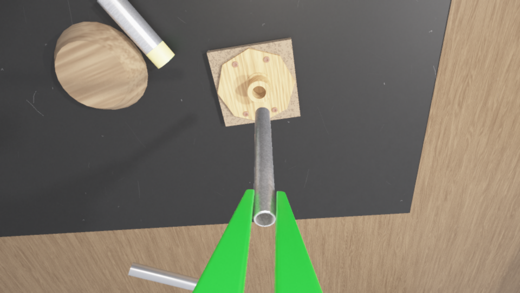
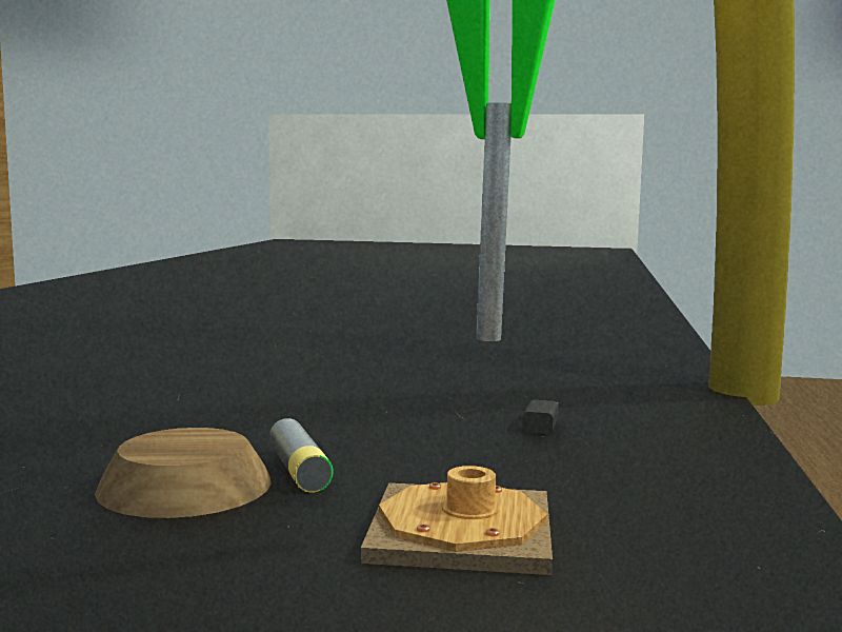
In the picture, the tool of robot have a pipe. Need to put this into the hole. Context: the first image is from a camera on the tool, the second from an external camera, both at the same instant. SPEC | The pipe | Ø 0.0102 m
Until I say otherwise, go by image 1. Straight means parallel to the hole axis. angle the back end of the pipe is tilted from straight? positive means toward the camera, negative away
-2.8°

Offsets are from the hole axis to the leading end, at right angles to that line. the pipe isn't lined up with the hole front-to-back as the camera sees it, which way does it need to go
back, away from the camera

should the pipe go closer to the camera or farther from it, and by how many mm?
farther from the camera, 8.6 mm

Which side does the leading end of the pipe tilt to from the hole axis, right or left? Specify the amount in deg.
Left, 1.9°

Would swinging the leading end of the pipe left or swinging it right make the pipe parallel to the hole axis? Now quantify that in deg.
Right, 1.9°

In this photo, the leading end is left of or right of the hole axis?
Right

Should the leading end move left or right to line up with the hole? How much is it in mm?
Left, 3.5 mm
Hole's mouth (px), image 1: (259, 92)
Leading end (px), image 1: (262, 113)
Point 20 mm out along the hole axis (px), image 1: (258, 102)
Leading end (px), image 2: (488, 338)
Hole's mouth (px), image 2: (471, 473)
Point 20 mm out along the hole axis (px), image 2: (472, 426)
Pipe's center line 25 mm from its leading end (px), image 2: (491, 278)
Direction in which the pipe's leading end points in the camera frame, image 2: [-0.03, 0.98, 0.22]
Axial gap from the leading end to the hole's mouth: 55.4 mm
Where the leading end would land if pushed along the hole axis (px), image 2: (485, 468)
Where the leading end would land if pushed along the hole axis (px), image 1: (263, 83)

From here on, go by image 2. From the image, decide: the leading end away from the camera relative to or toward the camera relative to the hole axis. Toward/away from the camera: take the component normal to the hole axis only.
Away

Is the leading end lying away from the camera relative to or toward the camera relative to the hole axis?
Away
